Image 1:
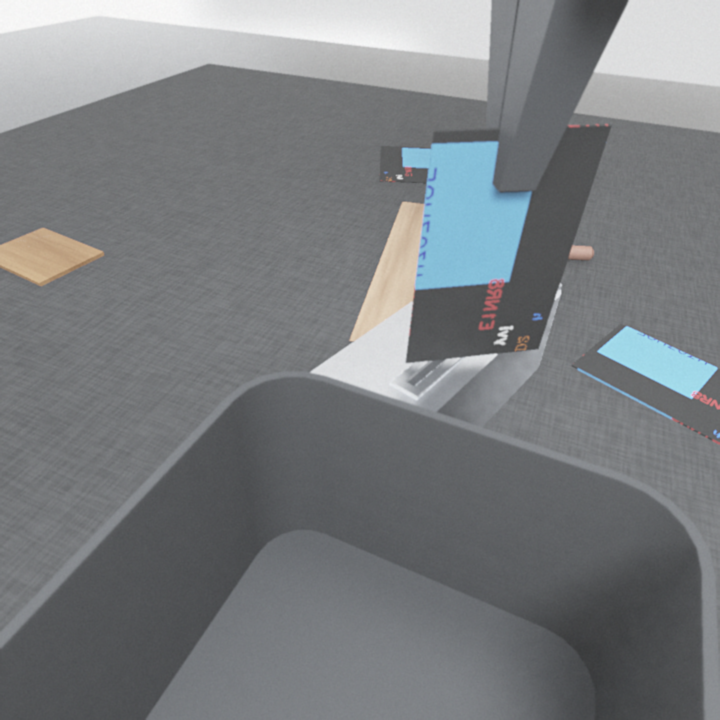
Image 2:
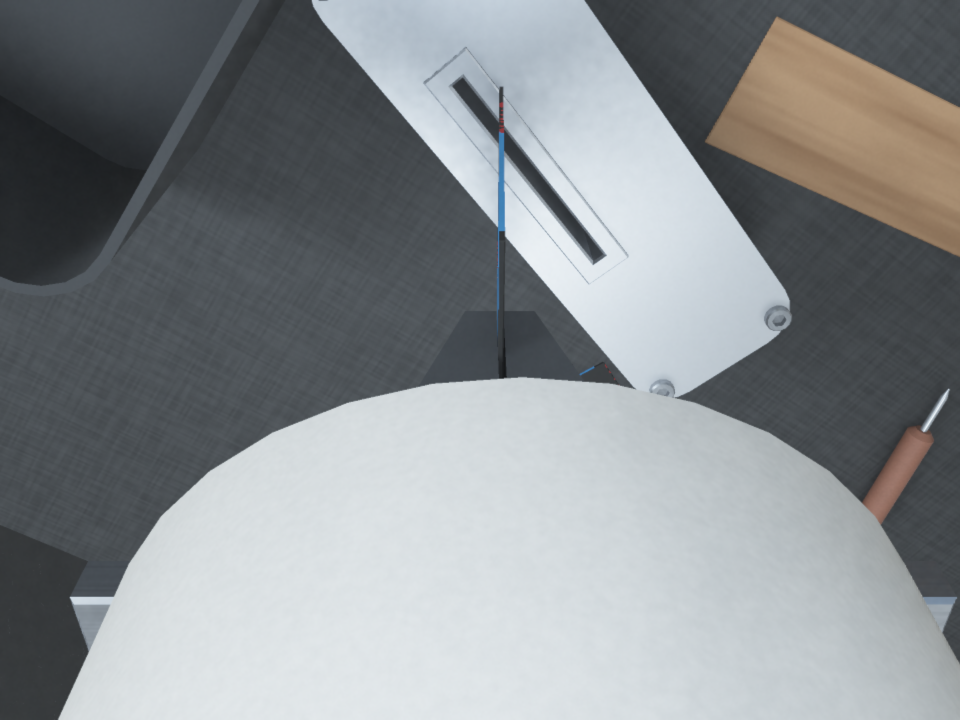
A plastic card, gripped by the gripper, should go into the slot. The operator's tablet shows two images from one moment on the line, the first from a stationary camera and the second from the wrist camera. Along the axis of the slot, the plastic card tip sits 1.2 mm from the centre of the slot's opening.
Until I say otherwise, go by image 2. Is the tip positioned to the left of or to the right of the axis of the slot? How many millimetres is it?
left, 8.5 mm
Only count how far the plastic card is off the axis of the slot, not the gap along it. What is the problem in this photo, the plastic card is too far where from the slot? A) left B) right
A
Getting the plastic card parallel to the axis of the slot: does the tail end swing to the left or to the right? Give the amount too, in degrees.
right, 2 degrees
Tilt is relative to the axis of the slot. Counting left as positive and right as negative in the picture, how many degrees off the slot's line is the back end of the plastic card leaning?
2°
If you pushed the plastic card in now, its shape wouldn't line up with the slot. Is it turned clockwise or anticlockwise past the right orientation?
It's turned clockwise past it.
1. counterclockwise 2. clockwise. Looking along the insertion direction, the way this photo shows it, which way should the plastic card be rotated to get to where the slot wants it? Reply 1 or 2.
1
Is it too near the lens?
No
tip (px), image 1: (473,356)
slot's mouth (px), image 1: (452,347)
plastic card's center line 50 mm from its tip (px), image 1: (499,240)
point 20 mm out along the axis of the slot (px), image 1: (459,305)
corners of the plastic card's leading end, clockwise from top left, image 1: (408,362), (534,348), (535,350), (409,363)
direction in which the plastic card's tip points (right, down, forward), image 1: [-0.04, 0.75, 0.66]
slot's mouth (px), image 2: (531,175)
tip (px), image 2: (499,199)
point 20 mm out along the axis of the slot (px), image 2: (538,206)
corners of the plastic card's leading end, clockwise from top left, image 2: (499,92), (503,92), (500,294), (497,294)
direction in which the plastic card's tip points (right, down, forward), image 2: [0.02, -0.52, 0.85]
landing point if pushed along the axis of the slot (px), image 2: (499,197)
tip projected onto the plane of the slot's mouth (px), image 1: (472,358)
